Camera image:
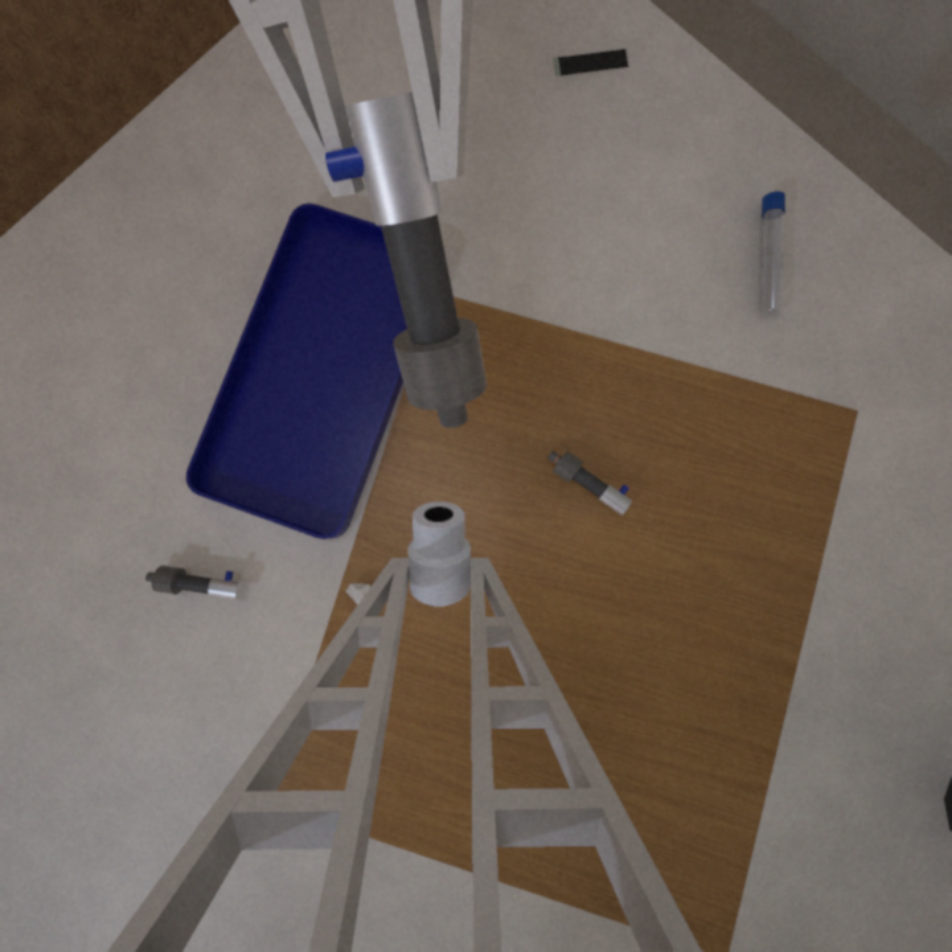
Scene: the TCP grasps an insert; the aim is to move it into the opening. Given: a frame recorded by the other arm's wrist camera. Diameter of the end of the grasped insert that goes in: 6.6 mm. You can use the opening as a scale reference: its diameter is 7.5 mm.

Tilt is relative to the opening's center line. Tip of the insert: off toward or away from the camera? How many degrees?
Away, 7°
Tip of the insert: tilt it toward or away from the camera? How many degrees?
Toward, 7°
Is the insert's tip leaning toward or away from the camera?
It's leaning away from the camera.
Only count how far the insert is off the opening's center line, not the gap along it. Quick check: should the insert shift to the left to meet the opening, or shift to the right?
It should shift to the left.
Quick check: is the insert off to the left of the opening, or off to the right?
It's off to the right.
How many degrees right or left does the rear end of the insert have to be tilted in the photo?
11° right.
